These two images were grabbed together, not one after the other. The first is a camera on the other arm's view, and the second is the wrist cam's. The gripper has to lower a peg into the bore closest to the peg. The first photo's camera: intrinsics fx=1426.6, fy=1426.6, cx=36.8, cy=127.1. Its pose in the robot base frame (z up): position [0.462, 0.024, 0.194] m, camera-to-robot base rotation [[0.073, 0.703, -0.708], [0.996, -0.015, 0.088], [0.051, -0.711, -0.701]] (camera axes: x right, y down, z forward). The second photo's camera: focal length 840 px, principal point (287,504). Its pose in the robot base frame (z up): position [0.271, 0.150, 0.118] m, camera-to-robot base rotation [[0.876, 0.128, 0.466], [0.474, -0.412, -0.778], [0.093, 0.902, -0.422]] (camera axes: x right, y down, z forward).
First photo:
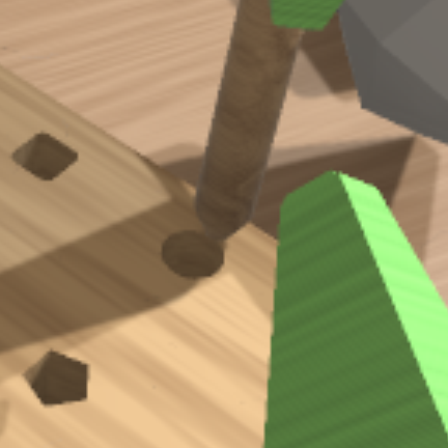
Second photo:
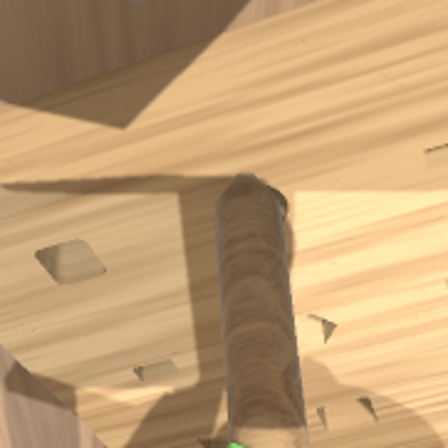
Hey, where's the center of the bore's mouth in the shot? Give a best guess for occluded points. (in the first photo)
(192,254)

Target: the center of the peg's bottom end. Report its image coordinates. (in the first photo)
(217,231)

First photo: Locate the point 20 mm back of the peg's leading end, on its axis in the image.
(240,140)

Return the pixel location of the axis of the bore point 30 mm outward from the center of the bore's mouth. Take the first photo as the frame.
(219,117)

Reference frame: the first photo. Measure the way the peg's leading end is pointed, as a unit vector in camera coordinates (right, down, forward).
[-0.08, 0.73, 0.68]

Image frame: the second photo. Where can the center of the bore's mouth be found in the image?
(255,209)

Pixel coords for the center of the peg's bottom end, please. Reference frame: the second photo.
(244,183)

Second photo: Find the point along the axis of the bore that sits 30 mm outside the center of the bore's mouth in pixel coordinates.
(272,376)

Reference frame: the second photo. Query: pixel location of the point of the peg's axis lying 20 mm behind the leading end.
(254,290)

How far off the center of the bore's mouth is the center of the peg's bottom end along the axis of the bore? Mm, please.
1 mm

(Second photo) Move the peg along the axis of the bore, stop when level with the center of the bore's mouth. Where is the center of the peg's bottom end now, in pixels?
(244,179)

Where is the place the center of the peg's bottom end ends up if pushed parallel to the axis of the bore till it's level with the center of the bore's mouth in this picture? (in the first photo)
(217,234)

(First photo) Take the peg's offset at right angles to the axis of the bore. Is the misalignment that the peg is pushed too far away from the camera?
Yes

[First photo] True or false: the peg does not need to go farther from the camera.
True

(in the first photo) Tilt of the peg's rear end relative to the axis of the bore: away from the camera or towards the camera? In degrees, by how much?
2° away

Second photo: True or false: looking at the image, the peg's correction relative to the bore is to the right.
True

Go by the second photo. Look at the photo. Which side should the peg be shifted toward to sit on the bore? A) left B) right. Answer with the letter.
B
